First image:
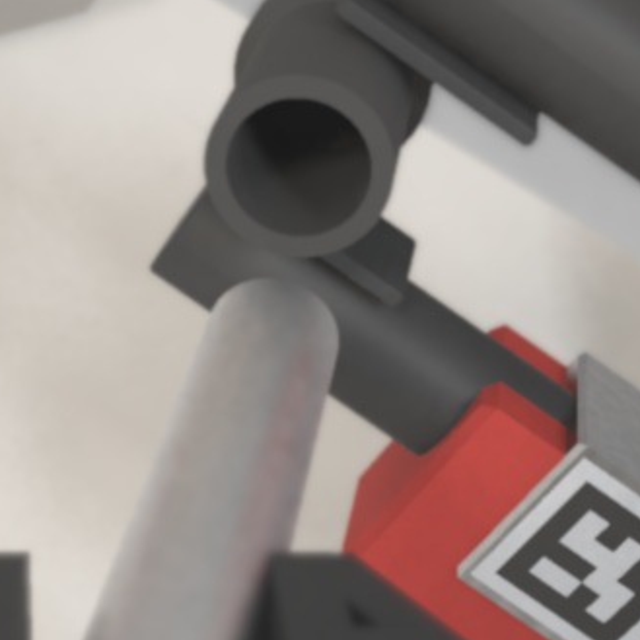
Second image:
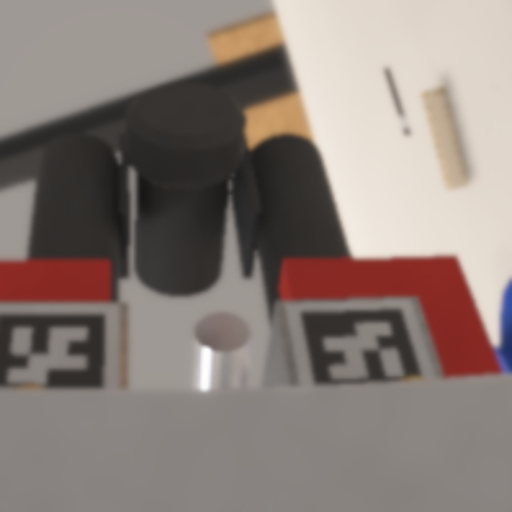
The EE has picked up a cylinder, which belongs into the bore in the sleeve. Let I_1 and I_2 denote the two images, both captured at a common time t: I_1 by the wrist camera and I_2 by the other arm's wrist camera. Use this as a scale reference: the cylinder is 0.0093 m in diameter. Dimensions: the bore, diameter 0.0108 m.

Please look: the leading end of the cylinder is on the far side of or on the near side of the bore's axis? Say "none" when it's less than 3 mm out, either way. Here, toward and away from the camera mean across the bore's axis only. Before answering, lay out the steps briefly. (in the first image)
The first image: leading end at [272, 337], bore at [297, 168]
The second image: leading end at [222, 331], bore at [178, 266]
Let g be the gap along the axis, d the offset away from the first image's camera, and s the offset to the right in the first image
s ≈ 2.3 mm
In the first image it looks 11.6 mm out along the axis: 0.36 g + 0.93 d - 0.03 s = 11.6
In the second image it looks 10.4 mm out along the axis: 0.74 g + 0.14 d + 0.66 s = 10.4
Solving: g = 10.4 mm, d = 8.5 mm
=> Far side
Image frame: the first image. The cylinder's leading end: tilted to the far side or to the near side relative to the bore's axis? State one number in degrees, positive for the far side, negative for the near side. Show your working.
If it were straight, the cylinder would be seen about 27° from end-on
It's seen about 29° from end-on
Its rear end leans 29 - 27 = 2° to the far side, so its leading end points to the near side
=> -2
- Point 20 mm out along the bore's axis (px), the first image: [256, 278]
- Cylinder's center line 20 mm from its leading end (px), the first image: [223, 494]
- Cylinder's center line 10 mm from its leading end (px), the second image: [219, 372]
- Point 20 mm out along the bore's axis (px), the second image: [173, 350]
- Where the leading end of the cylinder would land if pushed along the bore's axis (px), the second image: [227, 286]
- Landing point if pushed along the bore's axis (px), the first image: [292, 277]
